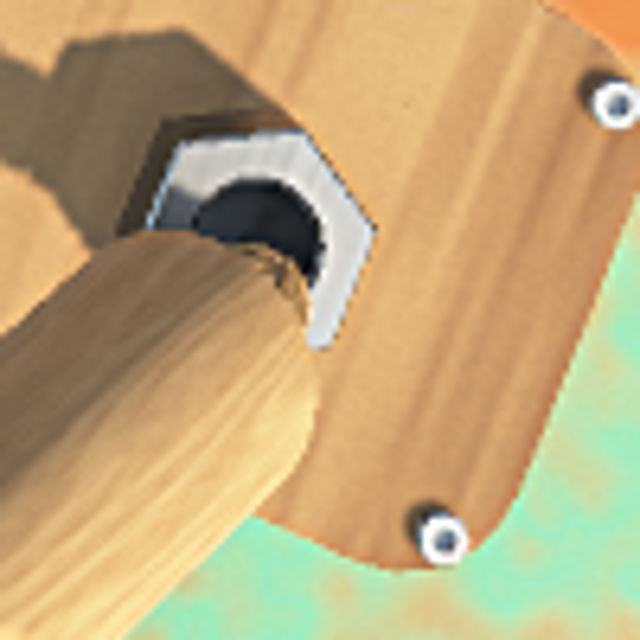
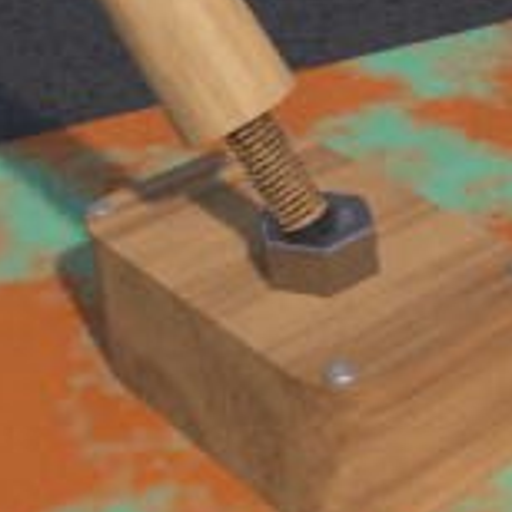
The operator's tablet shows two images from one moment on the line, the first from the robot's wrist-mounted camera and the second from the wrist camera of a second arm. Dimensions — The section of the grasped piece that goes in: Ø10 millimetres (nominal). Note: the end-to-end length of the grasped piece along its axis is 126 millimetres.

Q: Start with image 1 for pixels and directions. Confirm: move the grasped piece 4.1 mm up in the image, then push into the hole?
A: No. Tilt the grasped piece's back end 29 degrees right, pivoting on its leading end. Then make that move, and push it straight in.
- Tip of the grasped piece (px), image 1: x=260, y=298
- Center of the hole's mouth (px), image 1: x=256, y=246
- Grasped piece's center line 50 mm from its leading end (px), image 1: x=64, y=478
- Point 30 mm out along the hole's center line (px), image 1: x=334, y=340
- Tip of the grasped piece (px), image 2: x=304, y=217
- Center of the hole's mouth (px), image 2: x=316, y=218
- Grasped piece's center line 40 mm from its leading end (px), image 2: x=188, y=29
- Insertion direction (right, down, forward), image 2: [0.03, 0.89, 0.45]
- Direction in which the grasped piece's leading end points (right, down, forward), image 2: [0.48, 0.84, 0.24]
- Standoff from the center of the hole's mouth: 2.3 mm
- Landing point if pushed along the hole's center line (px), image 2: x=305, y=228
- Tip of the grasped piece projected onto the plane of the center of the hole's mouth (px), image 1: x=254, y=291
